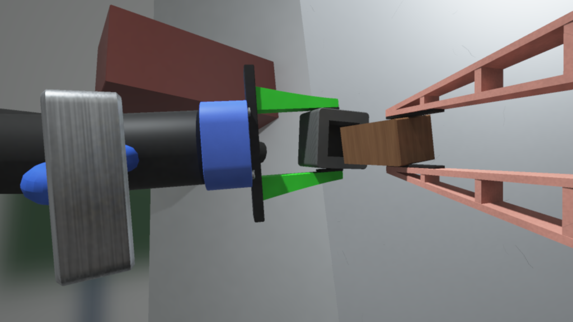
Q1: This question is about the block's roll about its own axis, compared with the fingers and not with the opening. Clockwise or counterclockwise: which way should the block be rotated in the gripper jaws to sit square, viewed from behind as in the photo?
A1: Clockwise
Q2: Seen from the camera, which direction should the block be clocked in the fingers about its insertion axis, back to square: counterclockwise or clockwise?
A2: clockwise
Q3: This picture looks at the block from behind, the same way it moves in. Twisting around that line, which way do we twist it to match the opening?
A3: Clockwise.
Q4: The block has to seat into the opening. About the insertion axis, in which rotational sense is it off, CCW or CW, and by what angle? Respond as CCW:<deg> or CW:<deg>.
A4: CCW:11
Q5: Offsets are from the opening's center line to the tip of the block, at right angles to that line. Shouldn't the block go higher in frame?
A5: Yes
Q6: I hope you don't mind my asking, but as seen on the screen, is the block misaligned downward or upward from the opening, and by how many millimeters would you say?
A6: Downward, 3 mm
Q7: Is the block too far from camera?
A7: Yes
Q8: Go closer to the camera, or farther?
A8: Closer.
